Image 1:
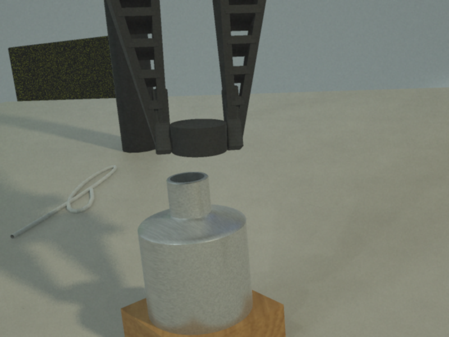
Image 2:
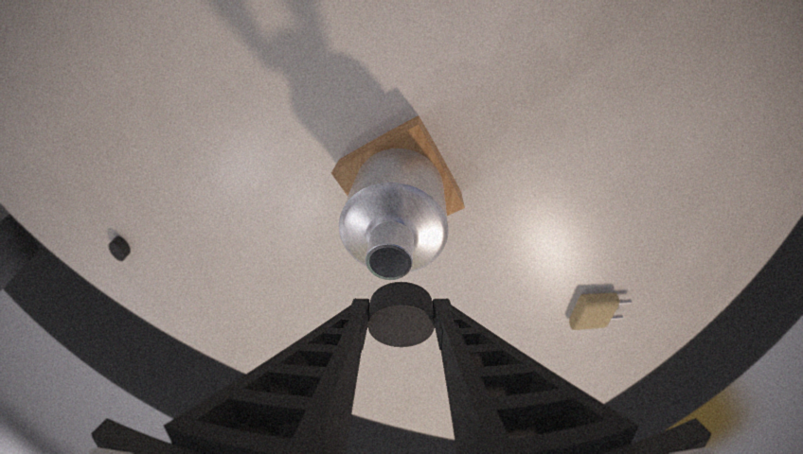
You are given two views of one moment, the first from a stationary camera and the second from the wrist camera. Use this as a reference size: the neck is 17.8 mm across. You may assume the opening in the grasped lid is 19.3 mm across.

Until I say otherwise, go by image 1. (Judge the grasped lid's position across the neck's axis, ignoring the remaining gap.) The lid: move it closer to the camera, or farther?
Farther
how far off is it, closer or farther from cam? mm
closer, 8.0 mm
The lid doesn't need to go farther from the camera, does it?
Yes, it does.
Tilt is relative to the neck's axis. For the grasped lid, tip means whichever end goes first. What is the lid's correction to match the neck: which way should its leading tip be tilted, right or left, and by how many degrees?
Right, 3 degrees
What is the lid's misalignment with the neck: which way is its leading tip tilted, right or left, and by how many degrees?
Left, 3 degrees
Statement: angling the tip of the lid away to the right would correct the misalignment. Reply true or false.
true
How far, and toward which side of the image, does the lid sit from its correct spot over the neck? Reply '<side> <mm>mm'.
right 6.0mm
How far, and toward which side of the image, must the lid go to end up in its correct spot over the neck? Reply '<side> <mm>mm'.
left 6.0mm
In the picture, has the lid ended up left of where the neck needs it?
No
